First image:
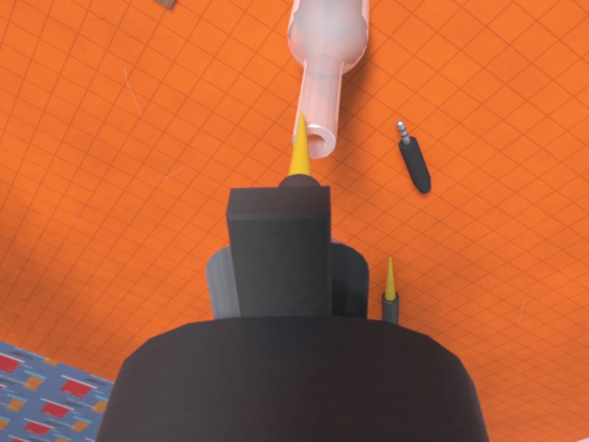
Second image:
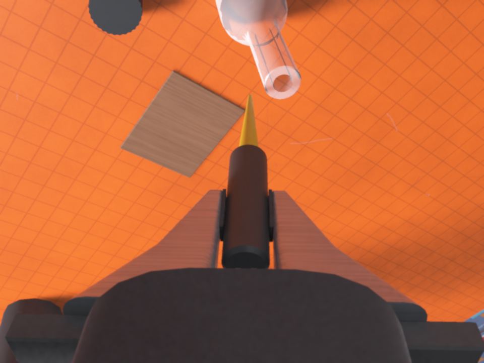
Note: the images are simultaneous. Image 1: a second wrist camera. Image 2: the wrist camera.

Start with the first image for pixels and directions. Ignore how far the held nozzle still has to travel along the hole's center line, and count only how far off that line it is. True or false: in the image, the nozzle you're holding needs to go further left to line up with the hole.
False
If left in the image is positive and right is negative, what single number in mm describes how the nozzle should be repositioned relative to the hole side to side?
-4.7 mm
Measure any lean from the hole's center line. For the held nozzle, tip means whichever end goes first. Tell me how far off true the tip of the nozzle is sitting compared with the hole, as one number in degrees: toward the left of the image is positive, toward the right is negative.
4°
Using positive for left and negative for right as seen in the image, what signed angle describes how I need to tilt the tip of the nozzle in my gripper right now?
-4°
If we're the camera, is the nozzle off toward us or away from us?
toward us
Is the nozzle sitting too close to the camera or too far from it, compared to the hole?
Too close
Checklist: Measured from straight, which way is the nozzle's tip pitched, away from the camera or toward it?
The tip is pitched 11° away from the camera.
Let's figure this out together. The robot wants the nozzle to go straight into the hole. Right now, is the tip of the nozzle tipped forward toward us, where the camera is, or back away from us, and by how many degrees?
Back away from us, 11 degrees.
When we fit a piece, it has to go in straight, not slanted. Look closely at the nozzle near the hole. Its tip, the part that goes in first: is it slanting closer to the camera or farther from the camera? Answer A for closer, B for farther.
B
